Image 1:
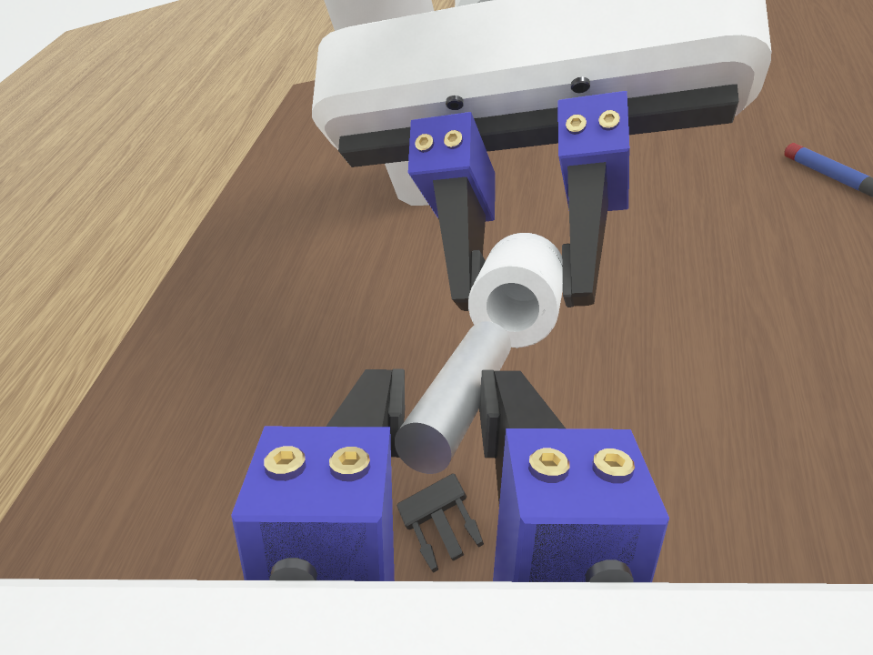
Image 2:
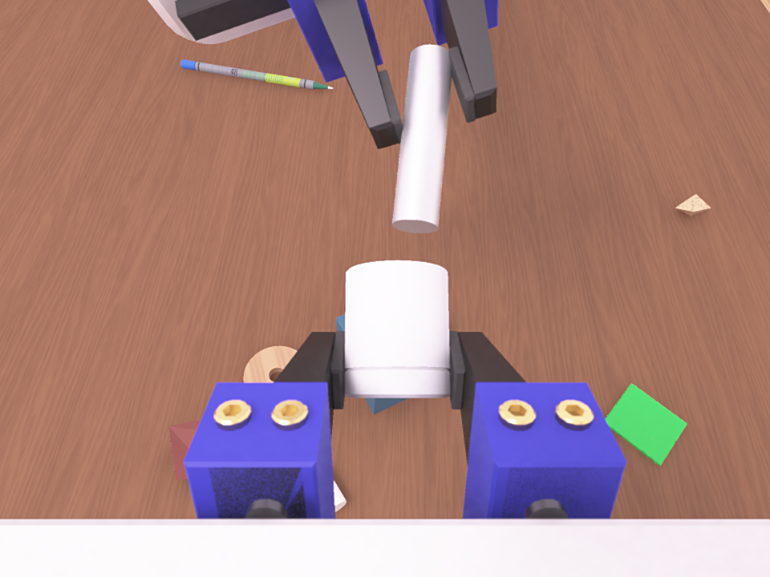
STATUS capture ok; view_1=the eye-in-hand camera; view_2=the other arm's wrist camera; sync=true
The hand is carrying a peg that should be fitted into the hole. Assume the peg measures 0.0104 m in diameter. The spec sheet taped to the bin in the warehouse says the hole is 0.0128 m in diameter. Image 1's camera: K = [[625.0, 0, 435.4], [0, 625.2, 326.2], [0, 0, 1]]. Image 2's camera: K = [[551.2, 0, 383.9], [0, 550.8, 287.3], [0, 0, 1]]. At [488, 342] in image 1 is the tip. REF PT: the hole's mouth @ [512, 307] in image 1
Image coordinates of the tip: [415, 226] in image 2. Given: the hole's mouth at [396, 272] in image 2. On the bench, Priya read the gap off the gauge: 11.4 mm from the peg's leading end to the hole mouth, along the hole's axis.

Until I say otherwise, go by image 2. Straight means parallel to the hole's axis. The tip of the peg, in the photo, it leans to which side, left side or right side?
left
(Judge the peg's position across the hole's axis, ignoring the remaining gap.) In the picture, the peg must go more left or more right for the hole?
More left
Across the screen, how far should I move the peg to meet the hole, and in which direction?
4.1 mm to the left
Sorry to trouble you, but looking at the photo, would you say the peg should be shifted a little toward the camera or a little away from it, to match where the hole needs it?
toward
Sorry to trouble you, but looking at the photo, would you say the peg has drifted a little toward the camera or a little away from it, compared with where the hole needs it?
away
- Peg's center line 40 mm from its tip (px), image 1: [427, 441]
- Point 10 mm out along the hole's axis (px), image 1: [506, 325]
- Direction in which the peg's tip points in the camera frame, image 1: [0.34, -0.41, 0.85]
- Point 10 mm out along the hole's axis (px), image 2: [396, 228]
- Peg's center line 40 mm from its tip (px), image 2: [430, 66]
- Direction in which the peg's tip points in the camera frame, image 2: [-0.10, 0.98, -0.18]
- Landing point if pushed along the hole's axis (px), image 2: [415, 275]
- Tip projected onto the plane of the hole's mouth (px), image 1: [496, 321]
